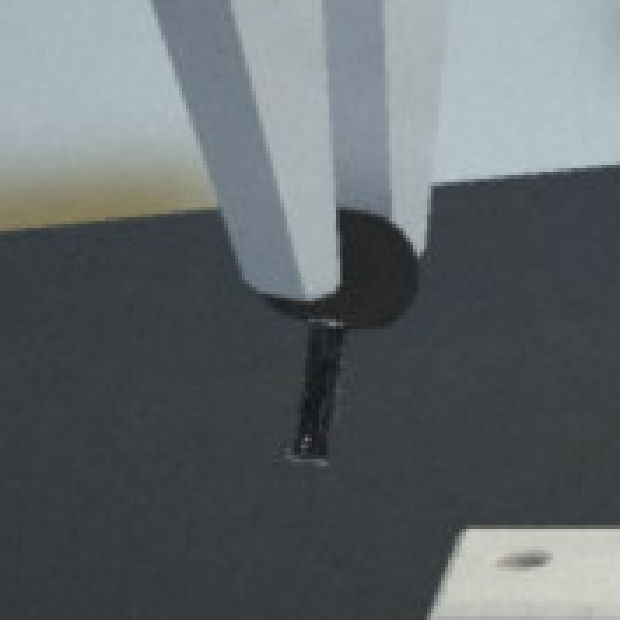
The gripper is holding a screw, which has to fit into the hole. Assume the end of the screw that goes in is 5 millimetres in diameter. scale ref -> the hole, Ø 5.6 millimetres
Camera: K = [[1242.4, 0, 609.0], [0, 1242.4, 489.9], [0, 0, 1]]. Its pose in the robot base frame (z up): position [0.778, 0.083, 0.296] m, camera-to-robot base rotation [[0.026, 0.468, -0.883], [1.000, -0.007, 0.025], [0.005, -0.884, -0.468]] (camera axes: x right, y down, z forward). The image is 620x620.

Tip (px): (308, 461)
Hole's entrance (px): (520, 558)
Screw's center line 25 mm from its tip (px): (340, 241)
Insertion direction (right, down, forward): [0.00, 0.96, 0.28]
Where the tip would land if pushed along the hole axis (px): (313, 525)
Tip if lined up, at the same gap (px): (519, 489)
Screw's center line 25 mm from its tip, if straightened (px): (292, 236)
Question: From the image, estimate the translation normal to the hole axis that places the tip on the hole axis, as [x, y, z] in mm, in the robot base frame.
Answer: [11.6, 24.2, 2.3]
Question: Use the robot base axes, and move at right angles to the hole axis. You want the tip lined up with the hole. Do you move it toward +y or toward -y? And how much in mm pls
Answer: +y, 24.2 mm
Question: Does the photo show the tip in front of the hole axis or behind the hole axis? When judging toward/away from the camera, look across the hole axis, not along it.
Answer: Behind
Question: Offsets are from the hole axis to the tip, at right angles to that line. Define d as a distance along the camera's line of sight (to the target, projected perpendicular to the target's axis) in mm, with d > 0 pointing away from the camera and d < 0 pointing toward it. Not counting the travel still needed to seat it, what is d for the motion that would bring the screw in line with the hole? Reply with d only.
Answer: -15.1
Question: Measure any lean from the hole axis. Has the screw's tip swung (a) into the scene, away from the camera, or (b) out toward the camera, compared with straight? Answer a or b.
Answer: b
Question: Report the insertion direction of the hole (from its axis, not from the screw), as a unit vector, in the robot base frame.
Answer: [0.20, 0.00, -0.98]
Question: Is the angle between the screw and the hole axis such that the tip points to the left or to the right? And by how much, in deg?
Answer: Left, 11 degrees
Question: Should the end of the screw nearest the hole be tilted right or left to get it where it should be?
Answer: right
